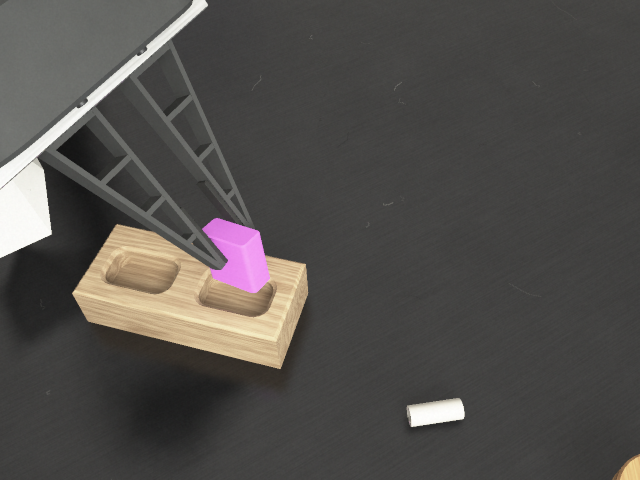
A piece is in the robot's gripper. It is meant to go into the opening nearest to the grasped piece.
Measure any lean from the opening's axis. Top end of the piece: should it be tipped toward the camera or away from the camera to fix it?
toward
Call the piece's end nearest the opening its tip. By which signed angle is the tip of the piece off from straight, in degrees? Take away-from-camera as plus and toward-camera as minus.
-13.6°
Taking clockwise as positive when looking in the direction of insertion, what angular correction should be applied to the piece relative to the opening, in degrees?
-16.0°
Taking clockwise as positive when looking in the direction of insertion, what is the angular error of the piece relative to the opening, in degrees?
16.0°
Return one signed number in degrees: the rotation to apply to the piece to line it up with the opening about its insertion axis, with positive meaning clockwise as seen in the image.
-16.0
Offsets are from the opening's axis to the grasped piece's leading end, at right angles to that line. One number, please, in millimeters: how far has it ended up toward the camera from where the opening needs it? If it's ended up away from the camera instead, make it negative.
+1 mm
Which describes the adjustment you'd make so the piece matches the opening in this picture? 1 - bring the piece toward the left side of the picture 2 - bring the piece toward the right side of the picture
1
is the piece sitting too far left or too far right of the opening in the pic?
too far right
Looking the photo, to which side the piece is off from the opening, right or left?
Right
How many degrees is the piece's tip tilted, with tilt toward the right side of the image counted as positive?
2.0°
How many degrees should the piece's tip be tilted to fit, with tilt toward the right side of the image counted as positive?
-2.0°
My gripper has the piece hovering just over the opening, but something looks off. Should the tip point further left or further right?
Further left.
